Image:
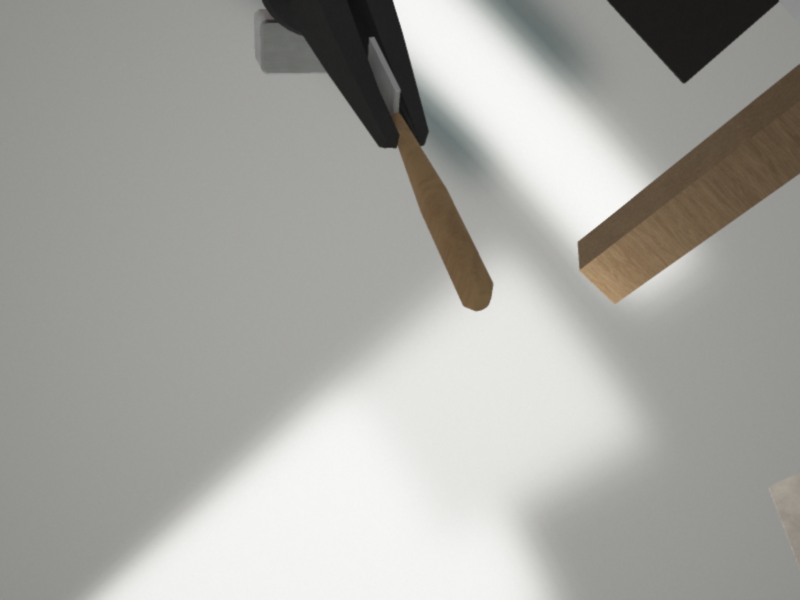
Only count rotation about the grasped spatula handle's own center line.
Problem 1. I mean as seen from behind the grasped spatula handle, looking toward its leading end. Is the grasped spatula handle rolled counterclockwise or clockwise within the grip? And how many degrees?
Clockwise, 7 deg
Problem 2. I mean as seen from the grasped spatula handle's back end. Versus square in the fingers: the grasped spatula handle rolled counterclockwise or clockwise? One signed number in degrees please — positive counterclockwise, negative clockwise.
-7
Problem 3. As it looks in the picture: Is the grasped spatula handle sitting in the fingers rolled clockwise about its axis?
No
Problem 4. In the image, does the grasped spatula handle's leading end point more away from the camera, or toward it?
Toward
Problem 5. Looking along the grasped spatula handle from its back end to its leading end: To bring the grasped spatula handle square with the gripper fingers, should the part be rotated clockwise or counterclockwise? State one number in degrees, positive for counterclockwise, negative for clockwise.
7
